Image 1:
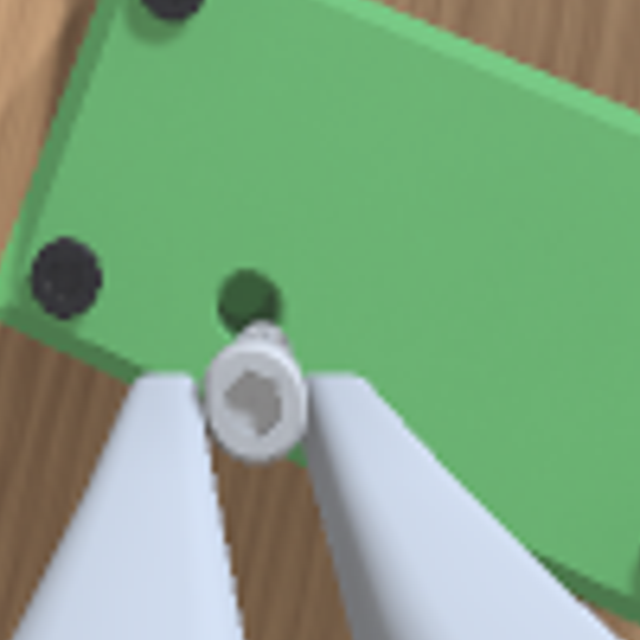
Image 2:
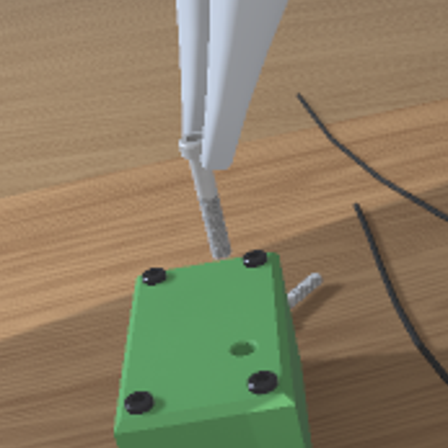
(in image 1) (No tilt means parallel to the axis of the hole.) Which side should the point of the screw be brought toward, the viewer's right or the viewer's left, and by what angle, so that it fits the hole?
The viewer's left, 4.6°
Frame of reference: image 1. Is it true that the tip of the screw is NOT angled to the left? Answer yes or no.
yes
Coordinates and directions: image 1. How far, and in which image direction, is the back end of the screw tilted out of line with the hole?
4.6° to the left
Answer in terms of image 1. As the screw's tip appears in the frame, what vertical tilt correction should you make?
Tip tilted up
